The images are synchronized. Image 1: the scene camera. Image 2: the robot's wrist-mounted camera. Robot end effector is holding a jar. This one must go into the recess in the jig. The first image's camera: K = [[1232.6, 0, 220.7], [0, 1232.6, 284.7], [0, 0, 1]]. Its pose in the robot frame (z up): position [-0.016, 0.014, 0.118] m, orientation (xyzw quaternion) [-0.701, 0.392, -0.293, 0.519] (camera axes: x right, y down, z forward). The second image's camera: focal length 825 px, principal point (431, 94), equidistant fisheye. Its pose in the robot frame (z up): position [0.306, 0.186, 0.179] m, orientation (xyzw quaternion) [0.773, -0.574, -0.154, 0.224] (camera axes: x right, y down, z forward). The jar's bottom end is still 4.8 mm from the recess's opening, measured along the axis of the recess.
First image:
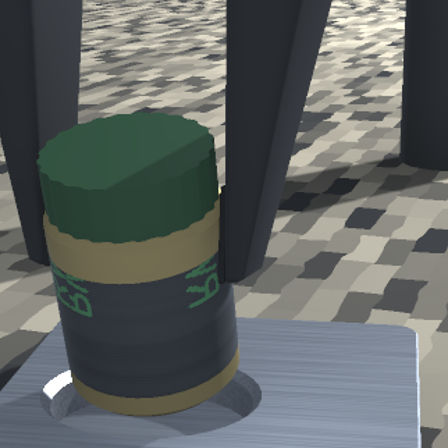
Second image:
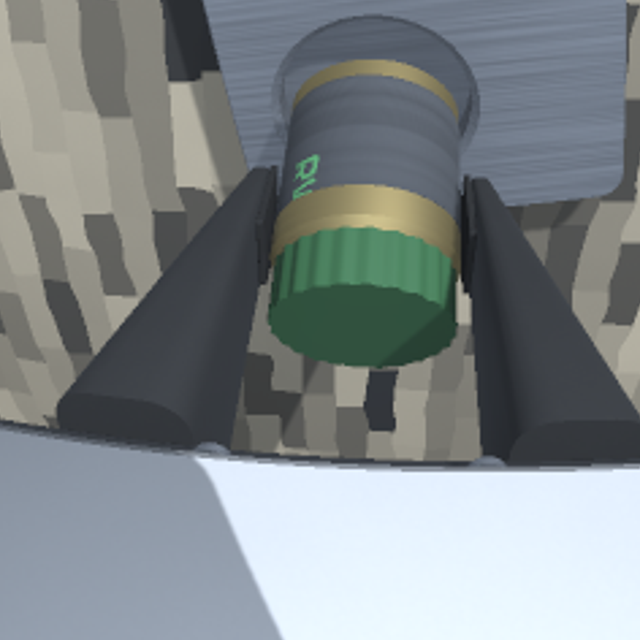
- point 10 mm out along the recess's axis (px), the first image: (151, 352)
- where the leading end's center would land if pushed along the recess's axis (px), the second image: (376, 101)
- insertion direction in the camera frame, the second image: [-0.02, -0.52, 0.85]
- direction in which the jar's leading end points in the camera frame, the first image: [0.08, 0.85, 0.52]

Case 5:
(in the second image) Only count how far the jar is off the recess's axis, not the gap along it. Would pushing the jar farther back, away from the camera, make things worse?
No
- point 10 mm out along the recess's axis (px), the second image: (373, 133)
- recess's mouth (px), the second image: (374, 110)
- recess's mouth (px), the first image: (151, 393)
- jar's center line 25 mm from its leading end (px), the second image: (369, 199)
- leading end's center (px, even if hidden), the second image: (375, 112)
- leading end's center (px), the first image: (156, 370)
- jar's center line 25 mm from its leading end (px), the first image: (143, 278)
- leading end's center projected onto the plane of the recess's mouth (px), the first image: (156, 389)

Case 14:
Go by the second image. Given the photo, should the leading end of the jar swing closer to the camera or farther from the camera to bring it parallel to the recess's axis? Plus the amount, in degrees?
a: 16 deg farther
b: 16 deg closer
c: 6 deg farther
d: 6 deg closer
a

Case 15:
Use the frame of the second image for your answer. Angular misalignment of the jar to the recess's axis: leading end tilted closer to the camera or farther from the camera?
closer
